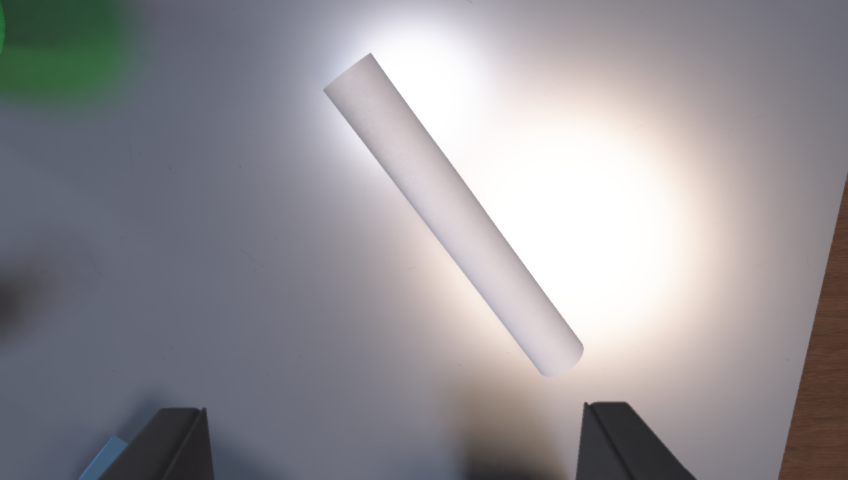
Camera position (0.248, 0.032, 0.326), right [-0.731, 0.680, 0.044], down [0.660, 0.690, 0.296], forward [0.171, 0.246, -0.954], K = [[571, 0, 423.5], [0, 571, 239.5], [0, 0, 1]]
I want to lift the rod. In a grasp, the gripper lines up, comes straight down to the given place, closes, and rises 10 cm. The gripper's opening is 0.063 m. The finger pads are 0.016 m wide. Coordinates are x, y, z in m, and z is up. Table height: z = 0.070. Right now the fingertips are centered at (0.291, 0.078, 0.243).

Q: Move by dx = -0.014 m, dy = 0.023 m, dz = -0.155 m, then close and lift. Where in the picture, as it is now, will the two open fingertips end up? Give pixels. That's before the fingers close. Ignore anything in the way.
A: (385, 230) and (529, 230)

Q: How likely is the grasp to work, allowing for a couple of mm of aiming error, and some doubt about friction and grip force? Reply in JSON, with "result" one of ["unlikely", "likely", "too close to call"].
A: {"result": "unlikely"}
